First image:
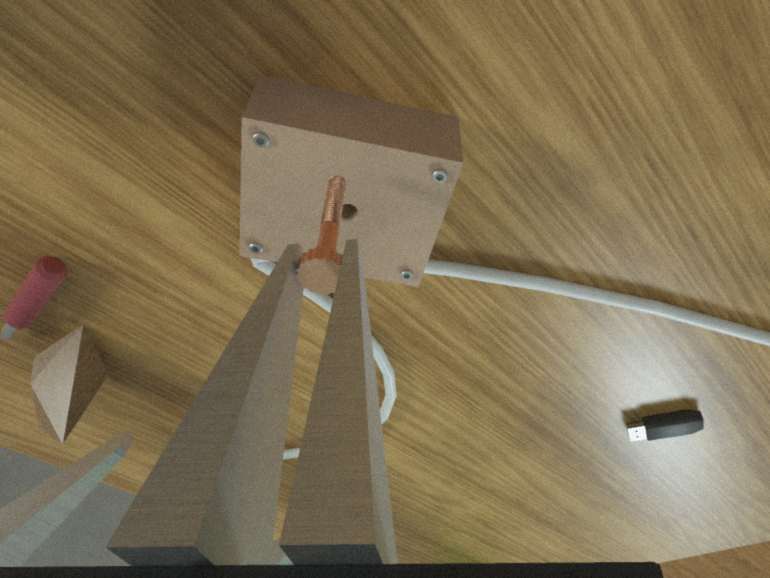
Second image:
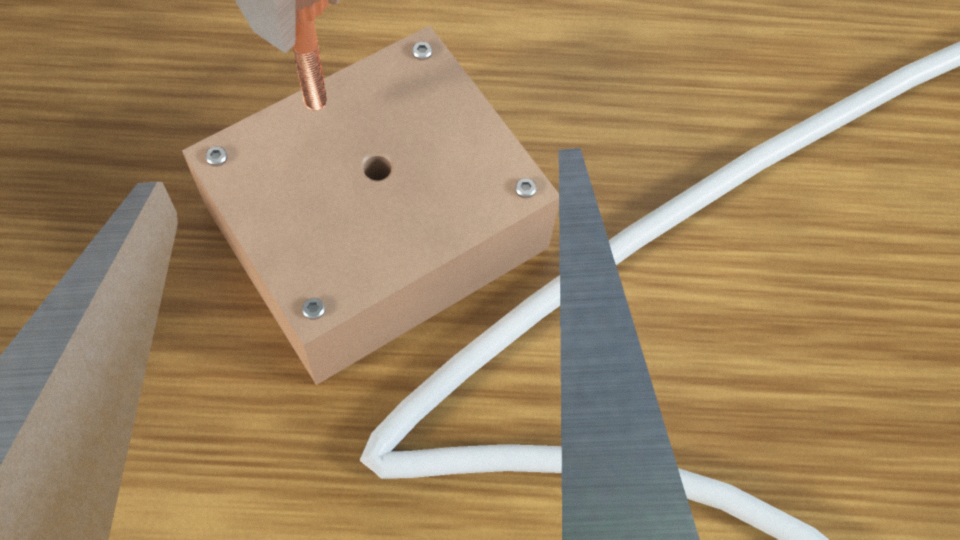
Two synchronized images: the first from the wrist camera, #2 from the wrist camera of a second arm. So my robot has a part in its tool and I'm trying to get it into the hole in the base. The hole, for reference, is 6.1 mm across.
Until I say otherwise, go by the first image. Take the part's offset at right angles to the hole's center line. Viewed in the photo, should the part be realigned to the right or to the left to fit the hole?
Right
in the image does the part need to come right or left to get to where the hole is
right
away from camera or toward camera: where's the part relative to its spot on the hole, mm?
toward camera, 16.5 mm
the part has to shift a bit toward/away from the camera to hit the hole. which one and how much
away, 16.5 mm
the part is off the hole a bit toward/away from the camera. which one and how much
toward, 16.5 mm
